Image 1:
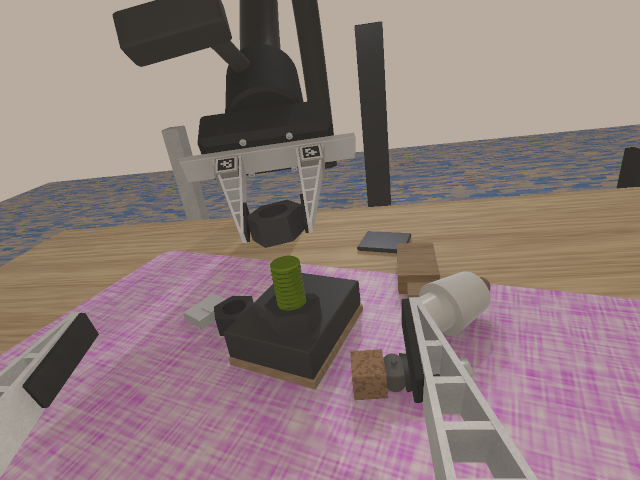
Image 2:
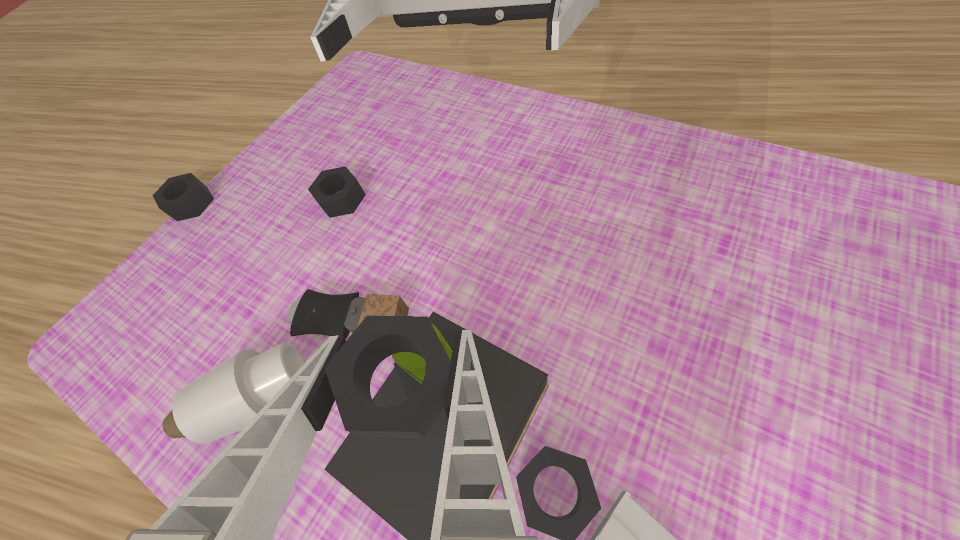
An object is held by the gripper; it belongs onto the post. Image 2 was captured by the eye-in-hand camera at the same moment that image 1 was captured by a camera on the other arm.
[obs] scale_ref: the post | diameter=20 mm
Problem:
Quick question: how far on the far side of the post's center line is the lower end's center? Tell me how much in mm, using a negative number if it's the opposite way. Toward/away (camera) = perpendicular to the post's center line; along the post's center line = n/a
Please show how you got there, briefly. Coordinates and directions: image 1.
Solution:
Image 1: lower end at [280, 234], post at [284, 262]
Image 2: lower end at [401, 382], post at [414, 342]
Let g be the gap along the axis, d the offset away from image 1's camera, and s the offset to the right in image 1
s ≈ 0.5 mm
In image 1 it looks 18.9 mm out along the axis: 0.89 g + 0.46 d = 18.9
In image 2 it looks -6.8 mm out along the axis: 0.42 g - 0.7 d + 0.57 s = -6.8
Solving: g = 12.2 mm, d = 17.5 mm
Final answer: 17.5

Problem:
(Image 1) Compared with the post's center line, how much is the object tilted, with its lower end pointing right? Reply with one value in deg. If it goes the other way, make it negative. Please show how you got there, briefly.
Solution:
Lower end at [280, 234]
10 mm back along its center line: [275, 220]
If it were straight, that would be at [277, 220]
The difference has a component of 1.6 px left
At about 1.54 px/mm, that's 1.6 / 1.54 = 1.0 mm
Its top leans asin(1.0 / 10) = 6° that way, so its lower end points right
Final answer: 6
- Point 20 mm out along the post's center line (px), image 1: [279, 233]
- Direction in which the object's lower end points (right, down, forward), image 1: [0.23, 0.87, 0.43]
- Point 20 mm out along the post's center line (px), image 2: [397, 323]
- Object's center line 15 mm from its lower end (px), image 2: [391, 371]
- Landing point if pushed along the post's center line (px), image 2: [412, 390]
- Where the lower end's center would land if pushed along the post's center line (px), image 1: [283, 250]

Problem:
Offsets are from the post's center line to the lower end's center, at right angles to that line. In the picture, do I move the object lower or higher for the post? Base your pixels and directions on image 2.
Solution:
Move it higher in the picture.
